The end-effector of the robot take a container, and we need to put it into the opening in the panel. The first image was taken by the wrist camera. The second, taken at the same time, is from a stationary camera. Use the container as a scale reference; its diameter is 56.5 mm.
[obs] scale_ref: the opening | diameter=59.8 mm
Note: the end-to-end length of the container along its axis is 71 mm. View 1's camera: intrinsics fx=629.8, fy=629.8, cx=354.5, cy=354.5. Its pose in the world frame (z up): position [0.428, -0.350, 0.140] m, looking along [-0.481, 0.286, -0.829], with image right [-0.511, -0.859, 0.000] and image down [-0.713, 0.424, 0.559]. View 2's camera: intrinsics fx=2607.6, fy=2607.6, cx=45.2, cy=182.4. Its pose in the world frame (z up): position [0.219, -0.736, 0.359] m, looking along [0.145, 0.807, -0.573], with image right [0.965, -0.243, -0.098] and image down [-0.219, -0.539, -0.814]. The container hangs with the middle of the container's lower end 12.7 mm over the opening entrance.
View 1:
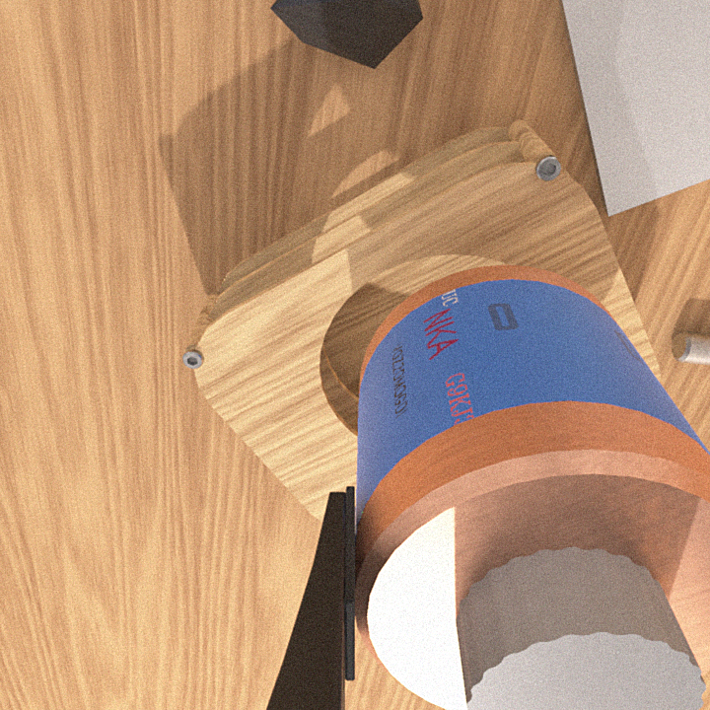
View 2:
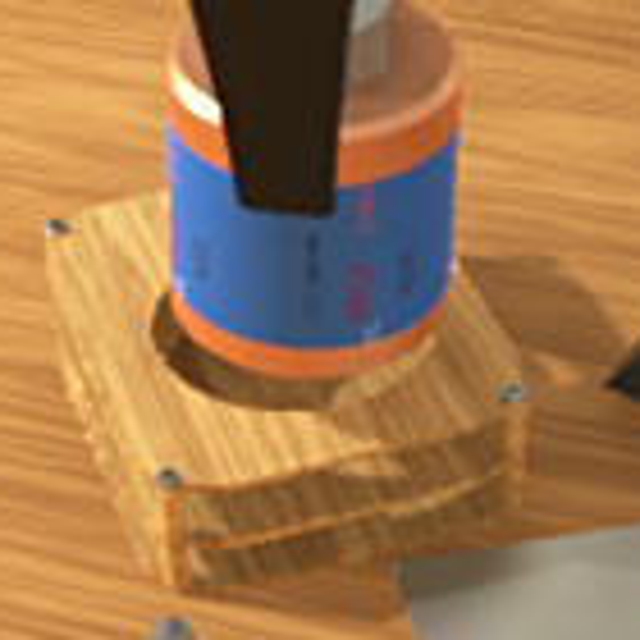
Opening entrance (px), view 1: x=444, y=369
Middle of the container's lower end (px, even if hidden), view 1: x=489, y=381
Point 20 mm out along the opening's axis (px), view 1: x=455, y=423
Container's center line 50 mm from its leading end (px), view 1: x=543, y=566
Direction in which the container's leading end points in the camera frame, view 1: [0.02, -0.52, 0.86]
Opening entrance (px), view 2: x=293, y=319
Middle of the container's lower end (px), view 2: x=309, y=297
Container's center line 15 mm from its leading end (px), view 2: x=310, y=237
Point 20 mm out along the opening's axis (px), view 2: x=288, y=243
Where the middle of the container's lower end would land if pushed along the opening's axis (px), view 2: x=311, y=345
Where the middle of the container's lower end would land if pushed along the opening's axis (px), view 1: x=479, y=349
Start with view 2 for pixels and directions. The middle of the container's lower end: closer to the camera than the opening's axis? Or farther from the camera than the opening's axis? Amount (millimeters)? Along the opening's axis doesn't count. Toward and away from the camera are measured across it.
Closer, 9.0 mm
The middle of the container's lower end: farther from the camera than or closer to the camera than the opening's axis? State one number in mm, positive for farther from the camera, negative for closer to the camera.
-9.0
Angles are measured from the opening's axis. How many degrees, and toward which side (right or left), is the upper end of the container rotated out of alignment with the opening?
3.1° to the right
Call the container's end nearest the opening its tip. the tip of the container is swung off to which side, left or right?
left
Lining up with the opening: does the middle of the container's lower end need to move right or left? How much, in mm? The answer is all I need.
Left, 3.5 mm
